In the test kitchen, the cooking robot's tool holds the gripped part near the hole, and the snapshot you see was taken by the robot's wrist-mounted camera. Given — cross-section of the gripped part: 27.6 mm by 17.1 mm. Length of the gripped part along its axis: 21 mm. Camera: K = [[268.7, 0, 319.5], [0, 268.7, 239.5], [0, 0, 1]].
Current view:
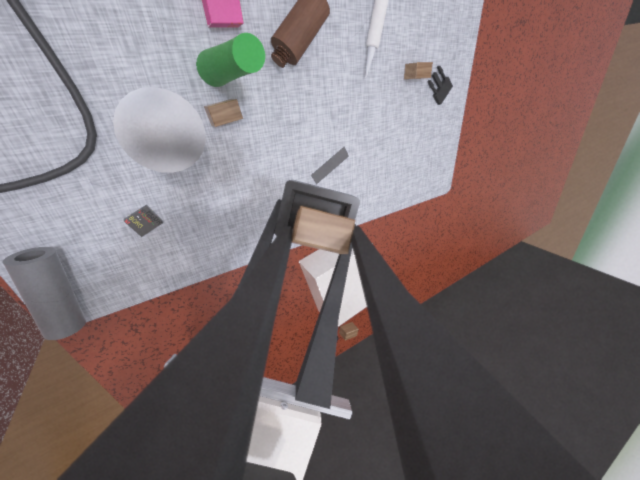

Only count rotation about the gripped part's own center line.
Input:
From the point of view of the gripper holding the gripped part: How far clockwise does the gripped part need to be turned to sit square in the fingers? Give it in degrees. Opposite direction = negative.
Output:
-13.3
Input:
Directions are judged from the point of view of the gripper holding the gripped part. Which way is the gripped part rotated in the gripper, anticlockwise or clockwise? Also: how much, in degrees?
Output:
13.3° clockwise
